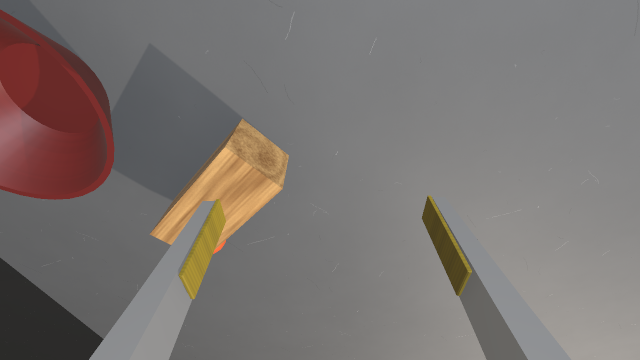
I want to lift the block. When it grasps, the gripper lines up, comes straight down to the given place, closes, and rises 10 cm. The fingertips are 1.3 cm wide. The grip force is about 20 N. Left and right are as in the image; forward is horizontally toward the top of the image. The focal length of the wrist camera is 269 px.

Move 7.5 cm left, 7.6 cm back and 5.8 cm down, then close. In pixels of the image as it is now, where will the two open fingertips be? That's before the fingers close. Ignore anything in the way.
(169, 233) and (283, 232)

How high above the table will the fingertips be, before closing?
1.6 cm

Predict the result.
A finger catches its edge, and pushes it aside.
